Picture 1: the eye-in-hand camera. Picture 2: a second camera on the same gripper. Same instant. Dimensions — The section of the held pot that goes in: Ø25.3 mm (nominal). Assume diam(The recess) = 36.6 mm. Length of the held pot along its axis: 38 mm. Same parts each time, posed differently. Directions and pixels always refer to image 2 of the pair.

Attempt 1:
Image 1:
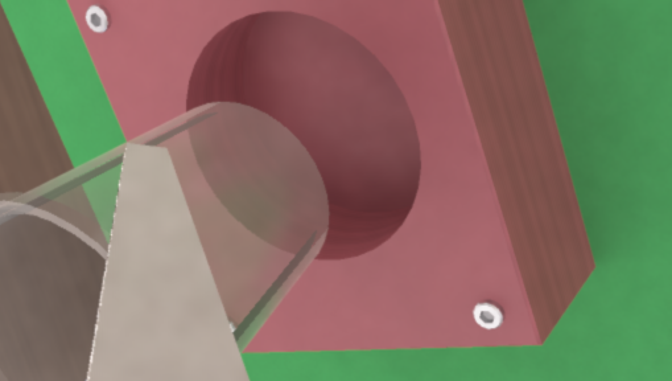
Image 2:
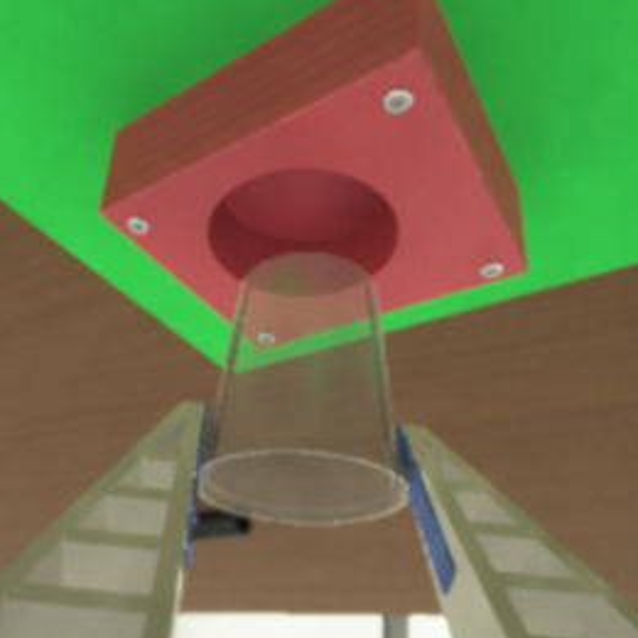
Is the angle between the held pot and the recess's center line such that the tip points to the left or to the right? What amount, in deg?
0 degrees
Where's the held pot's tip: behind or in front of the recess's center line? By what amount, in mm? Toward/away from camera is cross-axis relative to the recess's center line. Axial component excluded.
0.3 mm behind
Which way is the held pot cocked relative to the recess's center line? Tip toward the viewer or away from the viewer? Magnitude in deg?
0 degrees
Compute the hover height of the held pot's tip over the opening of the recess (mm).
12.8

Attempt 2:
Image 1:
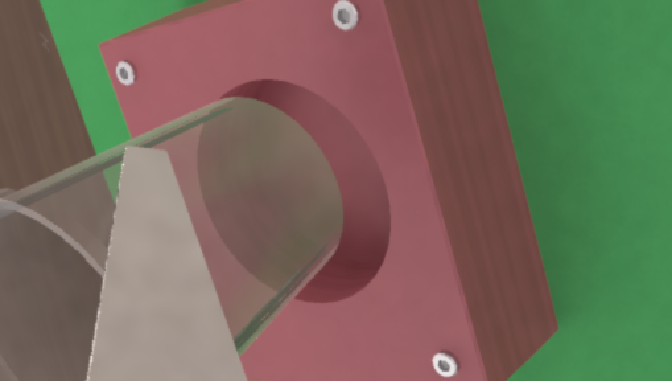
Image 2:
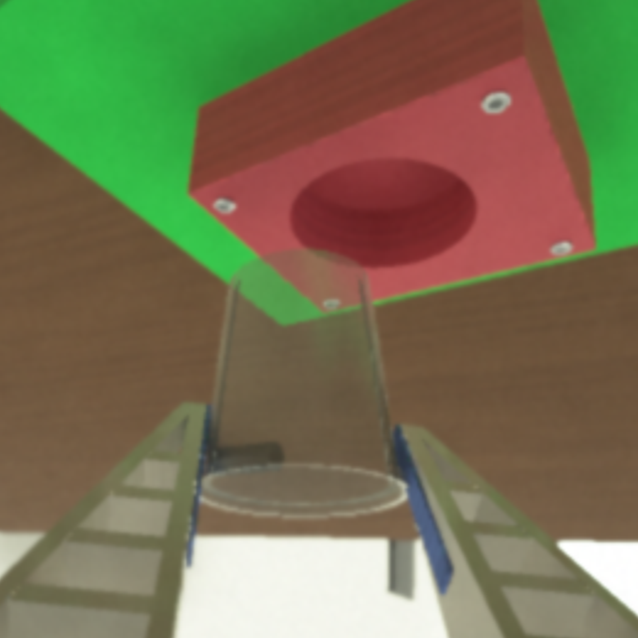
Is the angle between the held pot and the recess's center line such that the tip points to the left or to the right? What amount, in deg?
4 degrees left
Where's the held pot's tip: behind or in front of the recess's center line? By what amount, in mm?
9.8 mm in front
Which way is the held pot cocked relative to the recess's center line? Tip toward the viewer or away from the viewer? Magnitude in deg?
1 degree away
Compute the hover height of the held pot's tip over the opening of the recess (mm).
21.5

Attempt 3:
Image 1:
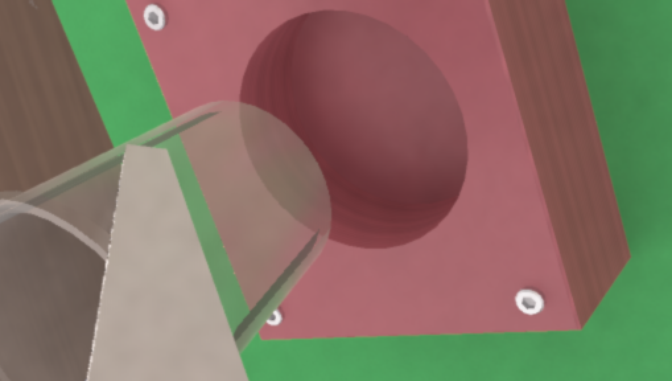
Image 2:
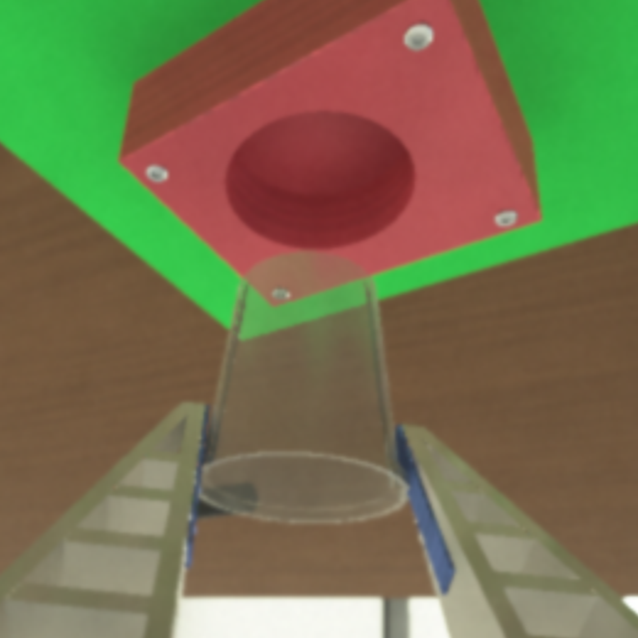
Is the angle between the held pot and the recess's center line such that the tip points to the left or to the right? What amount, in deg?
0 degrees
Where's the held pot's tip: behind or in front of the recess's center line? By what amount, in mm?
2.4 mm behind
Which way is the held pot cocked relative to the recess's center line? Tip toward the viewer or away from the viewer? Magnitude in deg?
0 degrees
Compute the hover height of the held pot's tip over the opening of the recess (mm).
23.3

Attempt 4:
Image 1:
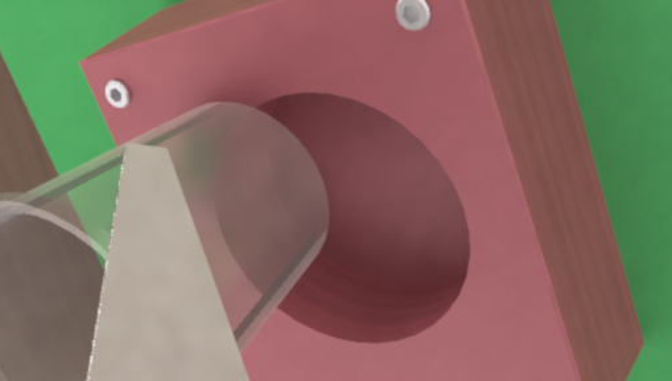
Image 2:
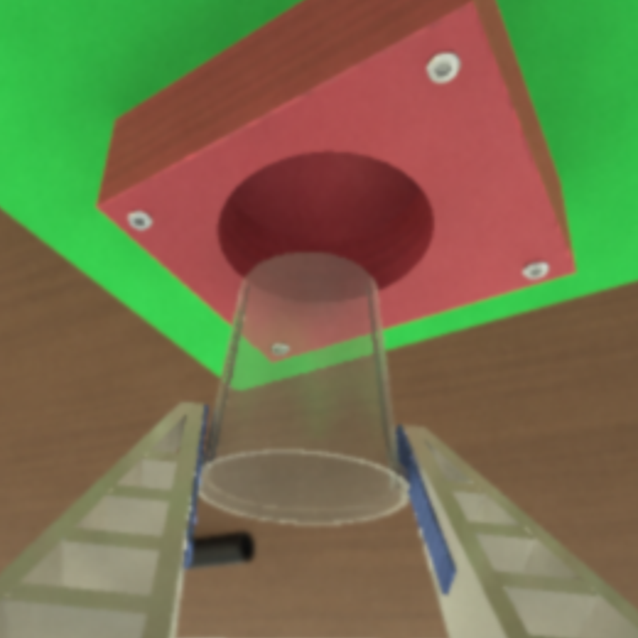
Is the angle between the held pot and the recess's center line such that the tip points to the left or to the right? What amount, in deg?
0 degrees
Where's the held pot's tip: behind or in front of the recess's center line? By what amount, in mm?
11.7 mm behind
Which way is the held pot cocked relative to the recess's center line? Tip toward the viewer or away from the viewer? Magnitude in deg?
2 degrees toward
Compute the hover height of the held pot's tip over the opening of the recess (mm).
3.7
